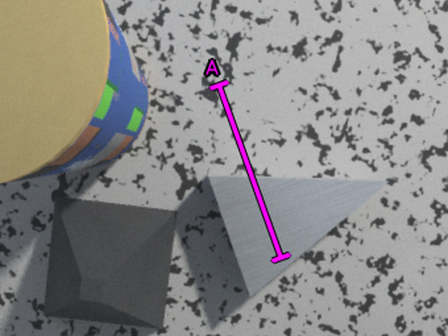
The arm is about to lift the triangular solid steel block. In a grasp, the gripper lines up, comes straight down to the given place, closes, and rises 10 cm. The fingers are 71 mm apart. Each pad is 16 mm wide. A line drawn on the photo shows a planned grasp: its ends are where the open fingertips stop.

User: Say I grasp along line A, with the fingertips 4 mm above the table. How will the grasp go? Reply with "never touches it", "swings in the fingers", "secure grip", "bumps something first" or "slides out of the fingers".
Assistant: bumps something first
